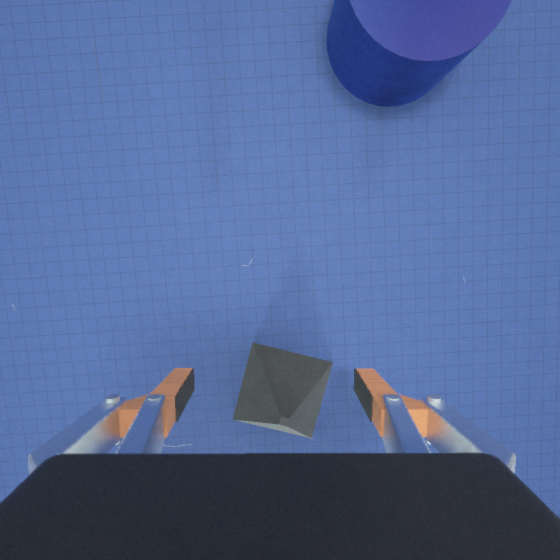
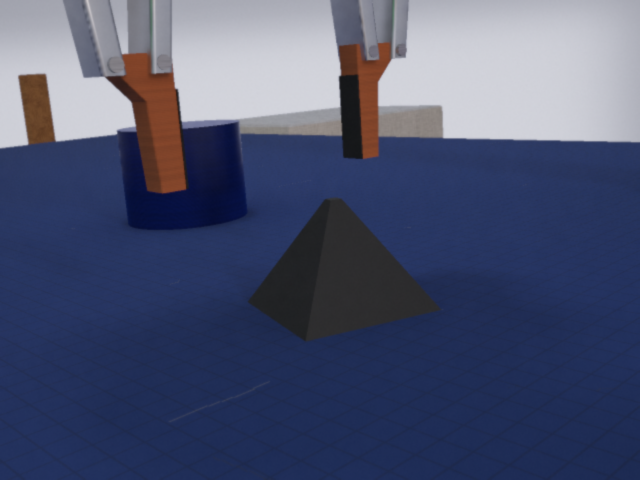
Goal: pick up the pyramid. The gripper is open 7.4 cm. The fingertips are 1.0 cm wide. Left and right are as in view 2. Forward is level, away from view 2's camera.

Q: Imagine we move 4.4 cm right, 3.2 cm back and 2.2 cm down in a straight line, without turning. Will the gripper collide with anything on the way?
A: No.
